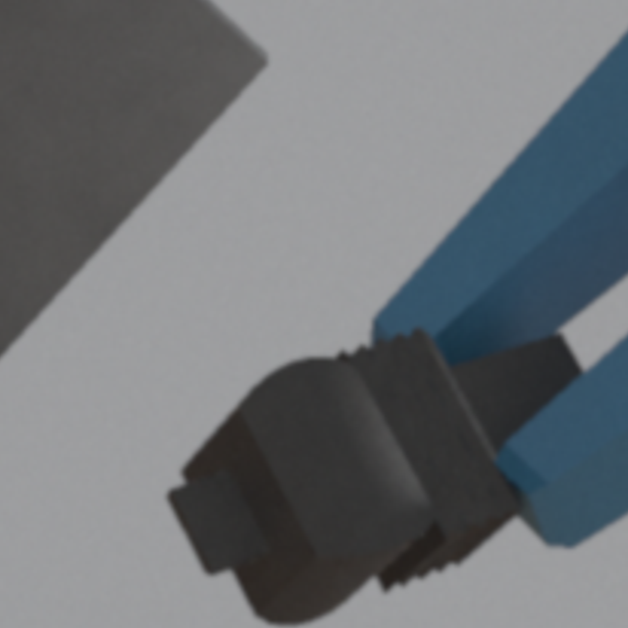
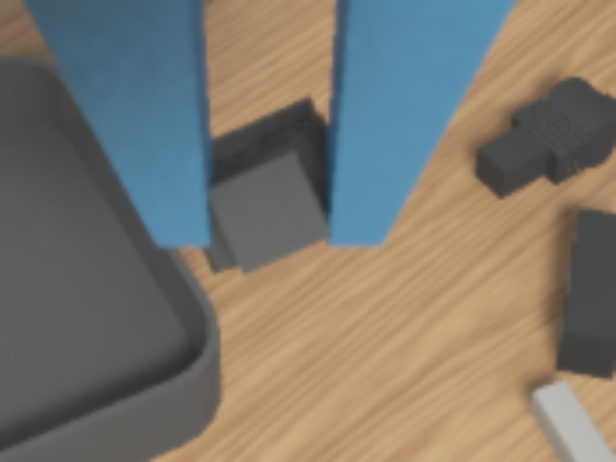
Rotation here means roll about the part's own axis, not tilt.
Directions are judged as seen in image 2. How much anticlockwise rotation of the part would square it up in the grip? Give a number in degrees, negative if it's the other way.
-24
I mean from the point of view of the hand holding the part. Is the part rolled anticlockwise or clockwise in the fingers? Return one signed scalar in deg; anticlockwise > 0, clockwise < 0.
24
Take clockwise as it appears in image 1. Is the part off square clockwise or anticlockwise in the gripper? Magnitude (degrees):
Clockwise, 24°
